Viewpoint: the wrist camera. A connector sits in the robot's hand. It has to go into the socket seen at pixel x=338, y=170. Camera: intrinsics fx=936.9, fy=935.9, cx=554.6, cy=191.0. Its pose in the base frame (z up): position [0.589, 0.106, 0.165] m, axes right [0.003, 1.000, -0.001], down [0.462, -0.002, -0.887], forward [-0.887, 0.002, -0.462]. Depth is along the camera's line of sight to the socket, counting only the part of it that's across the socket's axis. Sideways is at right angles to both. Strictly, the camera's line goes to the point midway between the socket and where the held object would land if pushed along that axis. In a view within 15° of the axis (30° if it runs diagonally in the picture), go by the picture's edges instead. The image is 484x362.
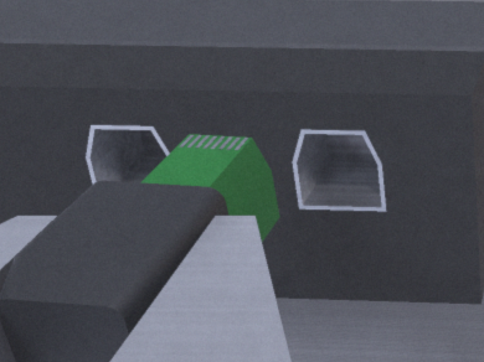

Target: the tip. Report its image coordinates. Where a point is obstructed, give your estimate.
(229, 175)

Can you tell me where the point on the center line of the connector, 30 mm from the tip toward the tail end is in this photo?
(119, 304)

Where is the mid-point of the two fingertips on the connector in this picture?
(151, 255)

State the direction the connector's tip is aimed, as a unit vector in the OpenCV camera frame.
[0.12, -0.51, 0.85]

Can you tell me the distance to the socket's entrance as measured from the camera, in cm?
15.7 cm

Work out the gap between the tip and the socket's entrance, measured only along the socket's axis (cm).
1.99 cm

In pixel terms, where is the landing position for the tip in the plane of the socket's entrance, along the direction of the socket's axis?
(275, 119)

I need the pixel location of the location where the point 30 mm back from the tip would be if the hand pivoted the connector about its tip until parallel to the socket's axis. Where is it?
(132, 294)

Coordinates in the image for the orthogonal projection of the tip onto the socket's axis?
(302, 231)

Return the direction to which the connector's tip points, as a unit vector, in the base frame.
[-0.99, 0.12, 0.05]

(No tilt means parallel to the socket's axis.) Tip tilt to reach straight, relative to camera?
4.6° away from the camera.

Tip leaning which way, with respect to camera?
Toward the camera.

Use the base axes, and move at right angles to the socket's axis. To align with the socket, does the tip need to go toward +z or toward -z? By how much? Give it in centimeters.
-z, 0.89 cm

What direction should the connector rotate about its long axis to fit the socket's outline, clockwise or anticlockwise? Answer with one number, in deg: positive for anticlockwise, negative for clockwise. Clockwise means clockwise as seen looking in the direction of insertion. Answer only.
0.1

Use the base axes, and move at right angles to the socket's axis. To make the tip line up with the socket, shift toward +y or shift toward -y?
+y

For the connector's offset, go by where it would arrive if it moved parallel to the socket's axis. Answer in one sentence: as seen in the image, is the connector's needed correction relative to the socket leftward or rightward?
Its needed correction is rightward.

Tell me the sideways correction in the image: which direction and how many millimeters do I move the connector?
Right, 12.7 mm

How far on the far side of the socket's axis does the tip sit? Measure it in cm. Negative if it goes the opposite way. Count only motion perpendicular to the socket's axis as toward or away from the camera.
-0.16

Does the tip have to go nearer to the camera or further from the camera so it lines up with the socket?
Further
